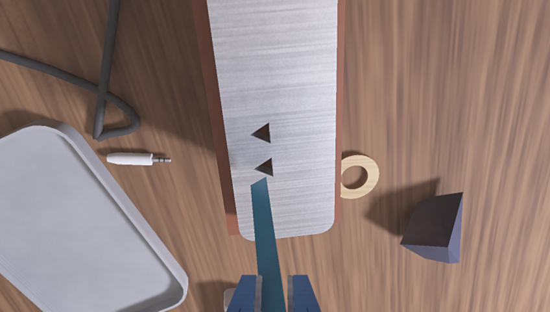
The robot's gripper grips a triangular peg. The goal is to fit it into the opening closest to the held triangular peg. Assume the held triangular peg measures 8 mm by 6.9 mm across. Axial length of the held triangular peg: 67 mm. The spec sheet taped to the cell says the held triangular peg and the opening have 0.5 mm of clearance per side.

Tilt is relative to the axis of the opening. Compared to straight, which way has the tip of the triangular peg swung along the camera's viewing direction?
Toward the camera

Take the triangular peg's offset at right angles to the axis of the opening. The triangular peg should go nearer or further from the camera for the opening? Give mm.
Nearer, 2.2 mm.

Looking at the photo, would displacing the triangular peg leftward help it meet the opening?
No
